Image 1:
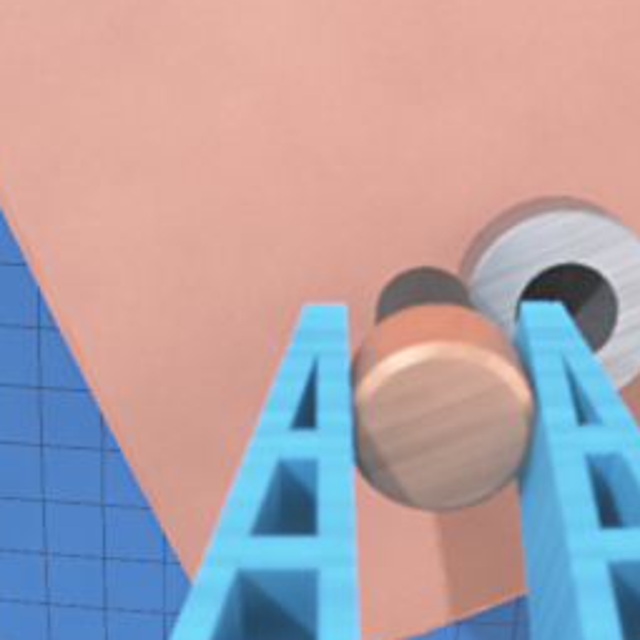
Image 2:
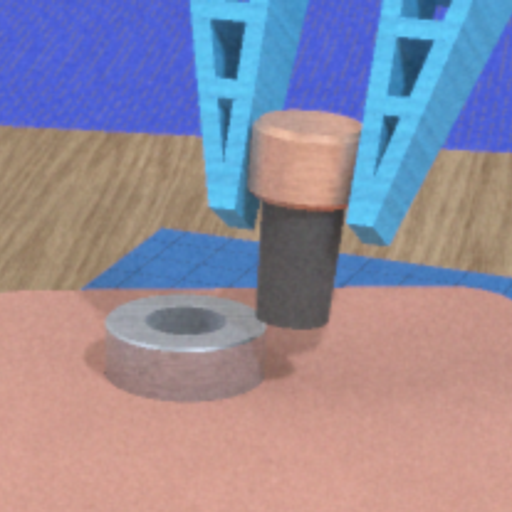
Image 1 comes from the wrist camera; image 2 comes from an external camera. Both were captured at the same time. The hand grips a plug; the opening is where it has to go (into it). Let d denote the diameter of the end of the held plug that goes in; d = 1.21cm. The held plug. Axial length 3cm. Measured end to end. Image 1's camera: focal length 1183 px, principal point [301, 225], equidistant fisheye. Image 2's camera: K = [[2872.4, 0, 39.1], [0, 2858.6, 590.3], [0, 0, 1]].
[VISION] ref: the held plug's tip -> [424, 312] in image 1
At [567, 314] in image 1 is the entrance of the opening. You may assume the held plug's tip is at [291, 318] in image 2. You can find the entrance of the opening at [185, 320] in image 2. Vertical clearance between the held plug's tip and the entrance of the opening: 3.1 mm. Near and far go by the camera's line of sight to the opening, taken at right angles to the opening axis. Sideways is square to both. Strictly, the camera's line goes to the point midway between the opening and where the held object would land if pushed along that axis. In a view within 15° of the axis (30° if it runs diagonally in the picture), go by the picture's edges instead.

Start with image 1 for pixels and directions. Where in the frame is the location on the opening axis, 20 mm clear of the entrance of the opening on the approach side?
[609, 373]
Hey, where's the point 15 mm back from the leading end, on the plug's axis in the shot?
[432, 367]
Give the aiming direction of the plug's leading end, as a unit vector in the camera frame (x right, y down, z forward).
[0.04, -0.29, 0.96]
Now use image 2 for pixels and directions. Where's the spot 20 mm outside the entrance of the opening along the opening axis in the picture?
[188, 194]
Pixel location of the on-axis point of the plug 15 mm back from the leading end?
[302, 220]
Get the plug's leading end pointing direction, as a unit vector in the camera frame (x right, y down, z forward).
[-0.07, 0.92, 0.39]
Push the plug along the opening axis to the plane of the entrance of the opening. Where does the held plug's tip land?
[291, 338]
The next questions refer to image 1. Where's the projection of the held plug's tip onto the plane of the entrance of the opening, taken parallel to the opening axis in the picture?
[421, 304]
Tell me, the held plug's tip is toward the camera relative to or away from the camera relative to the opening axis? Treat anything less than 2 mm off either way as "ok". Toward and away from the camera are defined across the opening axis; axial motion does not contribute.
toward
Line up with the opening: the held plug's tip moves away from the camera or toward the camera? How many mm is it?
away, 9 mm
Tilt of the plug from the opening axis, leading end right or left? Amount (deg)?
right, 4 degrees
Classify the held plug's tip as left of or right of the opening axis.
left
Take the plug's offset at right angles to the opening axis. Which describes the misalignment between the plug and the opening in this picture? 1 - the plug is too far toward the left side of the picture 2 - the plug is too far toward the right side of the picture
1
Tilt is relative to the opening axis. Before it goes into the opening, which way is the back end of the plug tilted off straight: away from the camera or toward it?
The back end is tilted 2° away from the camera.
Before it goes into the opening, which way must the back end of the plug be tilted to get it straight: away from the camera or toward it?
The back end must be tilted 2° toward the camera.
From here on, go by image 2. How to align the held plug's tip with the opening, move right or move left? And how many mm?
left, 16 mm
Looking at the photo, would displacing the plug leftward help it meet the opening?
Yes
